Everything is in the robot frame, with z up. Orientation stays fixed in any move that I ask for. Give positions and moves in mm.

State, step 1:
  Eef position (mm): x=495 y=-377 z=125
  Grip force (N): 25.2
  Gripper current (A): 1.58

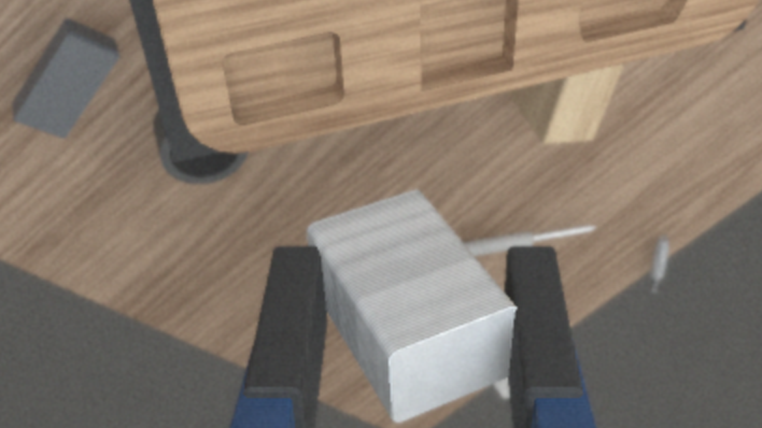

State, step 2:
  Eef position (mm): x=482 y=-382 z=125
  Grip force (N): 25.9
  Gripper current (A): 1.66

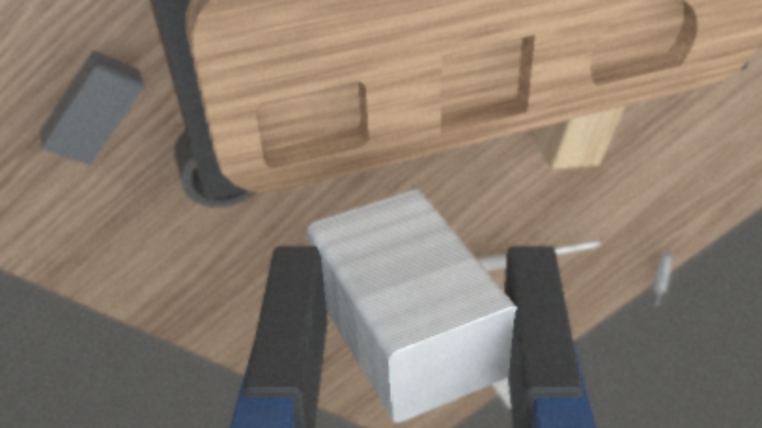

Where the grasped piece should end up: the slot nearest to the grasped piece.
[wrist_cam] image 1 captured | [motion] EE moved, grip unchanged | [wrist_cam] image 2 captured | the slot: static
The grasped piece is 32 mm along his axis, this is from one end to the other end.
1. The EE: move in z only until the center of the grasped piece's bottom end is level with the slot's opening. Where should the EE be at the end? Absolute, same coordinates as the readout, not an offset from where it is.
x=482 y=-382 z=87

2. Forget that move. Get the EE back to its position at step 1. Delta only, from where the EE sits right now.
x=13 y=5 z=0

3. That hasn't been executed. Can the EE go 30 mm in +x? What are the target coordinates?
x=512 y=-382 z=125
